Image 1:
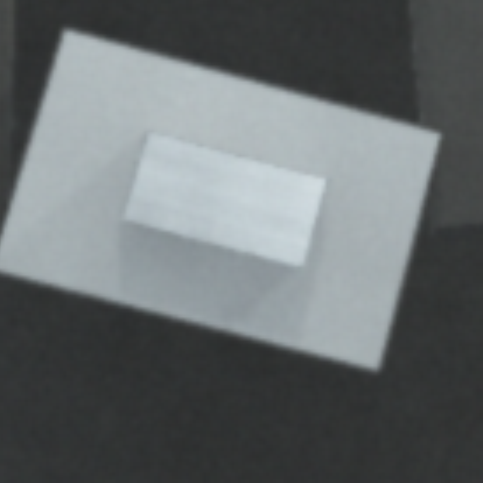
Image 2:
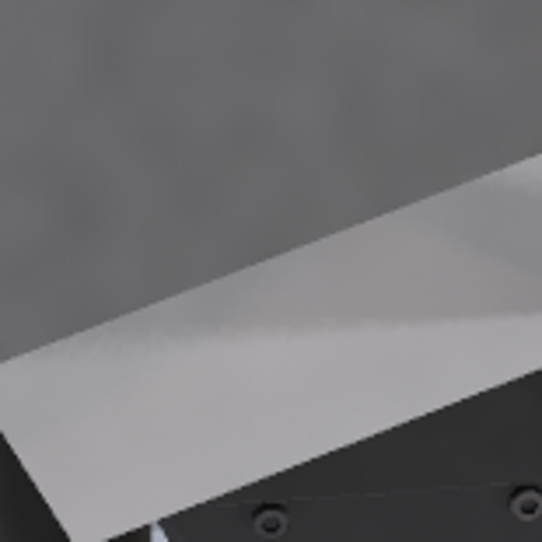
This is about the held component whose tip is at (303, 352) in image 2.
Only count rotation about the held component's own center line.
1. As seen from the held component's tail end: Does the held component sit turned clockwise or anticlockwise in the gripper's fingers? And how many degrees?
Anticlockwise, 20°
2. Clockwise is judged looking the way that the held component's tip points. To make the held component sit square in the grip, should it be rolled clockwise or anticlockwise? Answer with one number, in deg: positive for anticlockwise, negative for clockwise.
-20
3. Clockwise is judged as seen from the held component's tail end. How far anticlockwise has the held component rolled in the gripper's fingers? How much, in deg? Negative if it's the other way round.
20
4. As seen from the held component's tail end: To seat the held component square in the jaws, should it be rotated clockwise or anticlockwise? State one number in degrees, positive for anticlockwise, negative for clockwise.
-20
